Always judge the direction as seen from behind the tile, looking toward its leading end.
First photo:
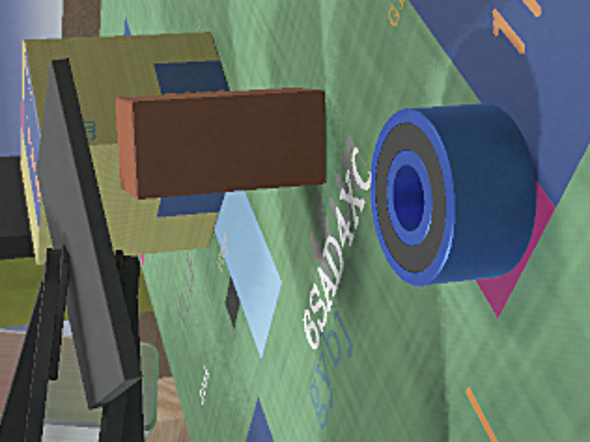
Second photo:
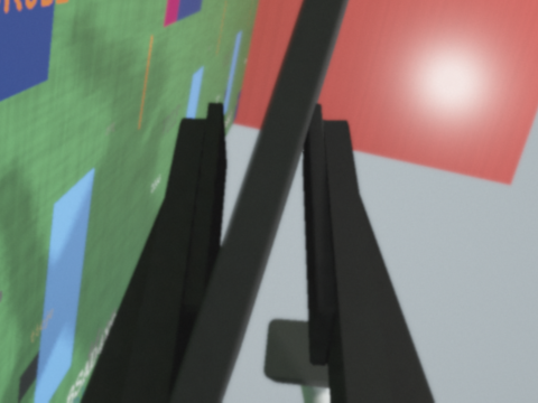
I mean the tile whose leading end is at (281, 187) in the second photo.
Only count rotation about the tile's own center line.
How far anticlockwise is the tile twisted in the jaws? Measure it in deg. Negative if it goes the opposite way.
-17
